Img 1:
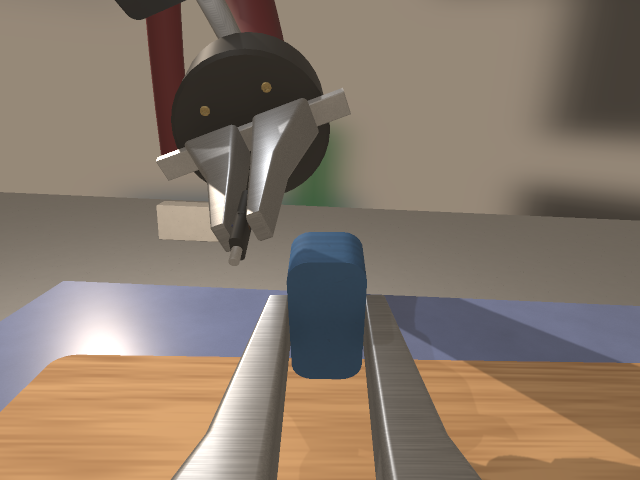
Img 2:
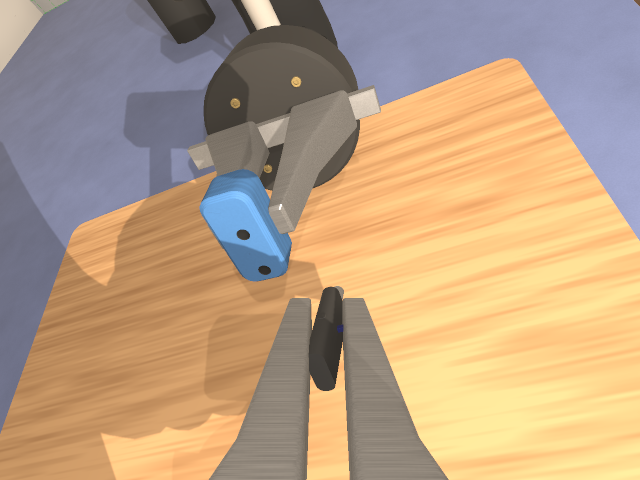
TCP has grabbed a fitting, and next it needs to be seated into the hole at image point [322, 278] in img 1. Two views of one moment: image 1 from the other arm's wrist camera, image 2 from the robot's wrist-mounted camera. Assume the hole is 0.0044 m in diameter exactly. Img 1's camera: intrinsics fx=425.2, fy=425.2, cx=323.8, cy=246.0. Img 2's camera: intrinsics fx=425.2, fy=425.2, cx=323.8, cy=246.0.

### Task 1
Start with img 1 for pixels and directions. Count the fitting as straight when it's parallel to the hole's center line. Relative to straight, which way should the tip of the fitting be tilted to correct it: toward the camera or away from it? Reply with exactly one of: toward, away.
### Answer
toward

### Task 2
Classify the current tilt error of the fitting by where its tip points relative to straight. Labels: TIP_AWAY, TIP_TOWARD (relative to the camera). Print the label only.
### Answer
TIP_AWAY

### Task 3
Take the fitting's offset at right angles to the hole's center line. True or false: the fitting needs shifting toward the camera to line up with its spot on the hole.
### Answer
True

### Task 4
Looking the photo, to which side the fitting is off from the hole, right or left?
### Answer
Left

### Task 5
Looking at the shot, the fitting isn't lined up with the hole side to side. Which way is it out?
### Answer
Left
